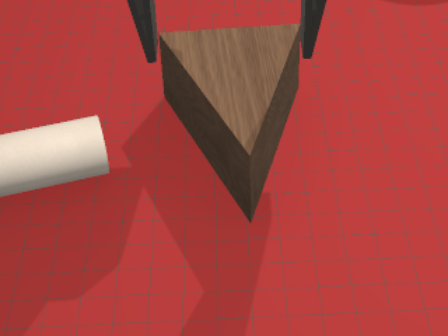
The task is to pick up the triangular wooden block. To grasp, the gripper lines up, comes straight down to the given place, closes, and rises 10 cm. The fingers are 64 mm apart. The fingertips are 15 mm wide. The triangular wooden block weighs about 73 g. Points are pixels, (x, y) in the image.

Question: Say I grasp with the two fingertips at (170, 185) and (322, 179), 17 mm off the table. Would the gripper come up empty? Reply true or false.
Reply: false
